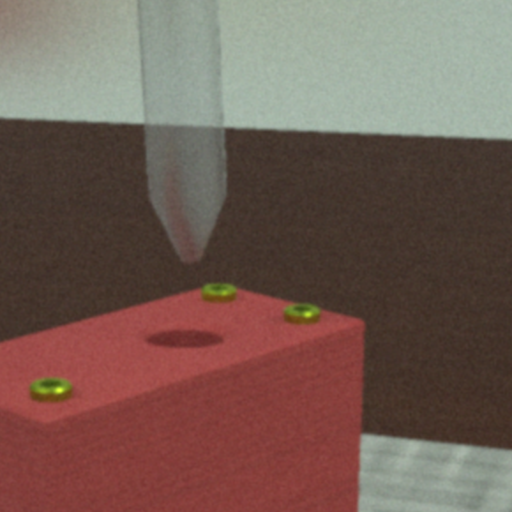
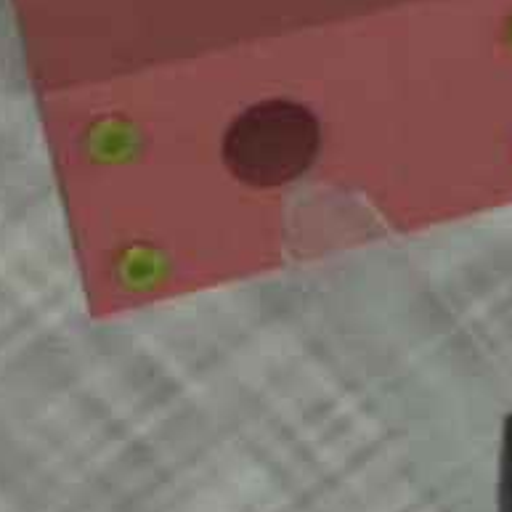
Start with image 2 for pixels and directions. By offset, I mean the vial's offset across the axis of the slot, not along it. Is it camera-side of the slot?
Yes.

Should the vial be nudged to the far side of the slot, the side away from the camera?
Yes

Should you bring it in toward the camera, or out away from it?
Out away from it

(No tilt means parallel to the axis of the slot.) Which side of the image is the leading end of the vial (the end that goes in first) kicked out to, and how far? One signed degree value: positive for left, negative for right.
7°

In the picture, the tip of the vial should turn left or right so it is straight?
right

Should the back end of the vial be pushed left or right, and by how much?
Left, 7°
